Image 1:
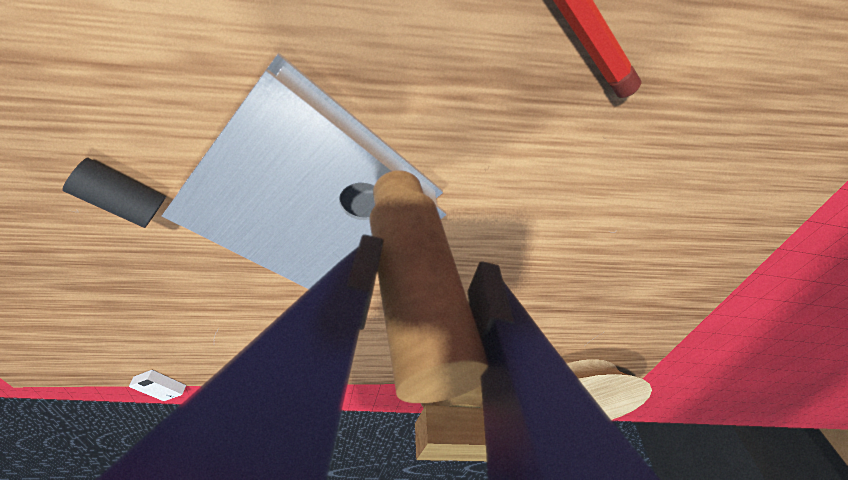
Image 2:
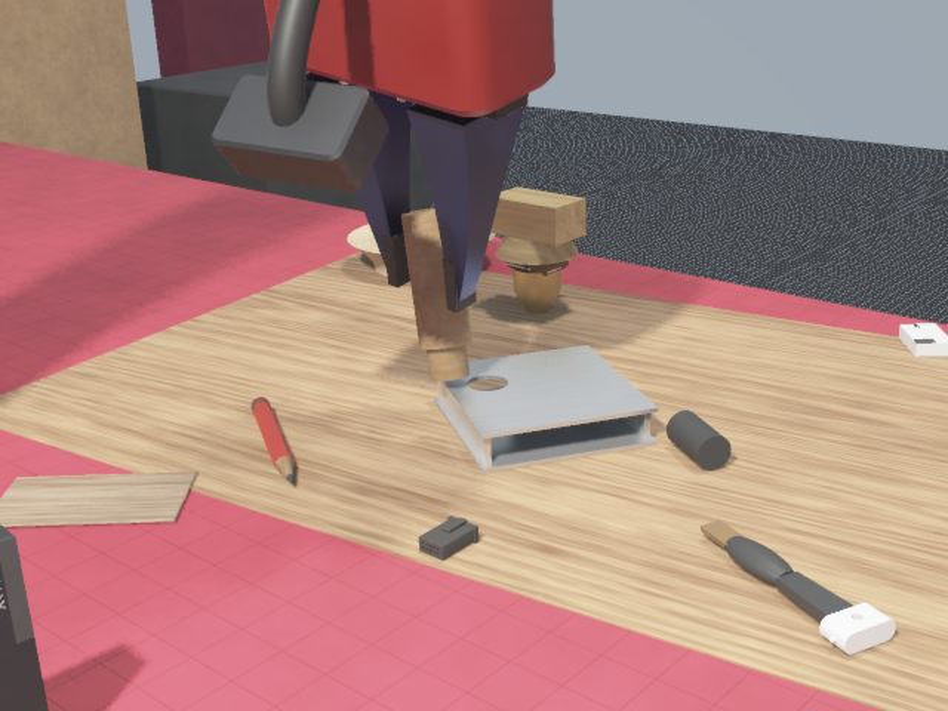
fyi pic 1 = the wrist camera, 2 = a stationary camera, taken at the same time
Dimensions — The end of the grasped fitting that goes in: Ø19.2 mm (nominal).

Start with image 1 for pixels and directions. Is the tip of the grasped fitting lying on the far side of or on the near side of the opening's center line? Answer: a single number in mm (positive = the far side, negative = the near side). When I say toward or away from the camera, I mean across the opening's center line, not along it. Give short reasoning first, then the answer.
Image 1: tip at (396, 188), opening at (363, 202)
Image 2: tip at (450, 376), opening at (487, 383)
Let g be the gap along the axis, d the offset away from image 1's camera, and s the offset to the right in image 1
s ≈ 13.5 mm
In image 1 it looks -6.7 mm out along the axis: 0.62 g + 0.79 d - 0.05 s = -6.7
In image 2 it looks 3.8 mm out along the axis: 0.93 g + 0.31 d + 0.21 s = 3.8
Solving: g = 4.8 mm, d = -11.4 mm
So: -11.4

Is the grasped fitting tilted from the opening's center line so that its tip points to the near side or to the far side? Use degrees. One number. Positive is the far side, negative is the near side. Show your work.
Tip at (396, 188)
50 mm back along its center line: (421, 292)
If it were straight, that would be at (397, 286)
The difference has a component of 7.0 px to the far side
At about 2.09 px/mm, that's 7.0 / 2.09 = 3.3 mm
Its tail end leans asin(3.3 / 50) = 4° that way, so its tip points to the near side
So: -4

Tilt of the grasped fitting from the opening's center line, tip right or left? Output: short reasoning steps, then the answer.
Tip at (396, 188)
50 mm back along its center line: (421, 292)
If it were straight, that would be at (397, 286)
The difference has a component of 25.2 px right
At about 3.24 px/mm, that's 25.2 / 3.24 = 7.8 mm
Its tail end leans asin(7.8 / 50) = 9° that way, so its tip points left
So: left
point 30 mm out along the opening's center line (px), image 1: (358, 252)
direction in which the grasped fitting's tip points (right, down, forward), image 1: [-0.20, -0.73, 0.65]
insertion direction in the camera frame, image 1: [-0.06, -0.69, 0.72]
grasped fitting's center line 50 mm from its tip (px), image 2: (436, 273)
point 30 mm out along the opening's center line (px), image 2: (485, 324)
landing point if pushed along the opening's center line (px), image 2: (450, 385)
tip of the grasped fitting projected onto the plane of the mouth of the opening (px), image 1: (396, 181)

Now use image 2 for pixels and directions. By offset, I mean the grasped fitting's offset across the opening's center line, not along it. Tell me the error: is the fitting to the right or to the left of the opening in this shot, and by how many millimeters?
To the left, 17.6 millimeters

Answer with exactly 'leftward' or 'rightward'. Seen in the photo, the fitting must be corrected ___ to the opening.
rightward
